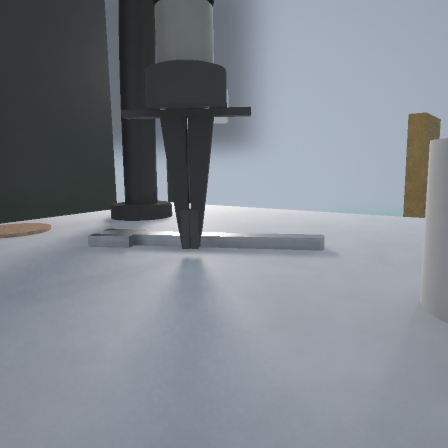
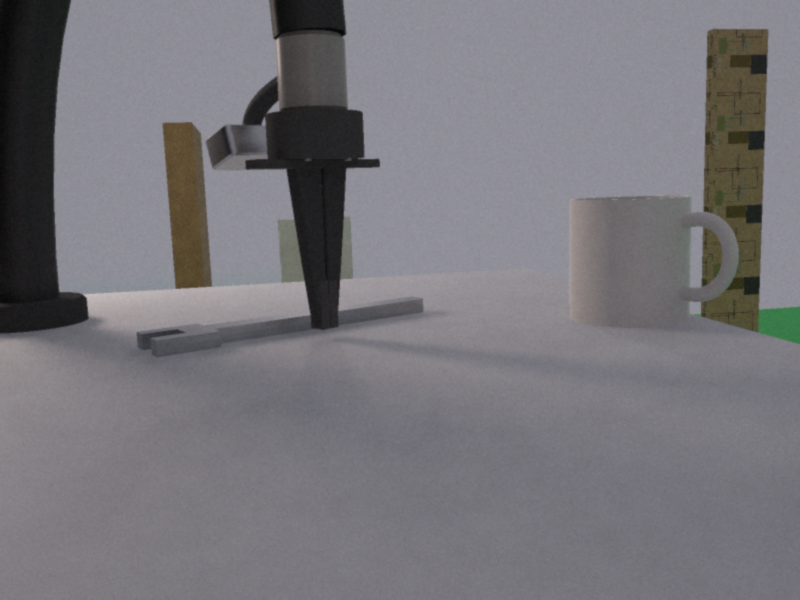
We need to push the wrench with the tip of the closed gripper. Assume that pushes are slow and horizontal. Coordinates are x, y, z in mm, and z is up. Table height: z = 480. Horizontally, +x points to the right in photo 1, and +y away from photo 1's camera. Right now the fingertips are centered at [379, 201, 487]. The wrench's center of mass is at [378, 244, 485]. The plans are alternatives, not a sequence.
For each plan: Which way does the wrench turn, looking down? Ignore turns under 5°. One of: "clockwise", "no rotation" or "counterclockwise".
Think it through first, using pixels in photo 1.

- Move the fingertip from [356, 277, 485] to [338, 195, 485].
Center of mass: [194, 239]
Path: [175, 234] to [142, 252]
Looking along the push, its line passes 29 mm right of the center of mass.
Pushing on the right turns it counterclockwise.
Answer: counterclockwise

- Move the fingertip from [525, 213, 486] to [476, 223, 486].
Center of mass: [194, 239]
Path: [358, 242] to [300, 241]
The line of the push goes through the center of mass.
That leaves almost no lever to turn it.
Answer: no rotation

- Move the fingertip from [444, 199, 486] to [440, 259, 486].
Center of mass: [194, 239]
Path: [268, 247] to [257, 234]
Looking along the push, its line passes 63 mm right of the center of mass.
Pushing on the right turns it counterclockwise.
Answer: counterclockwise

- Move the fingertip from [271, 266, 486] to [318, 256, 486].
Center of mass: [194, 239]
Path: [90, 236] to [134, 237]
The line of the push goes through the center of mass.
That leaves almost no lever to turn it.
Answer: no rotation

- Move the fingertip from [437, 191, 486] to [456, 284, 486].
Center of mass: [194, 239]
Path: [260, 249] to [271, 230]
Looking along the push, its line passes 68 mm right of the center of mass.
Pushing on the right turns it counterclockwise.
Answer: counterclockwise

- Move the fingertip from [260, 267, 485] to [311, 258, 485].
Center of mass: [194, 239]
Path: [80, 236] to [127, 237]
Looking along the push, its line passes 2 mm left of the center of mass.
That leaves almost no lever to turn it.
Answer: no rotation

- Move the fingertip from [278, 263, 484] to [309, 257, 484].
Center of mass: [194, 239]
Path: [96, 238] to [125, 239]
The line of the push goes through the center of mass.
That leaves almost no lever to turn it.
Answer: no rotation

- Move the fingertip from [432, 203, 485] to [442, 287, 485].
Center of mass: [194, 239]
Path: [253, 248] to [257, 231]
Looking along the push, its line passes 58 mm right of the center of mass.
Pushing on the right turns it counterclockwise.
Answer: counterclockwise
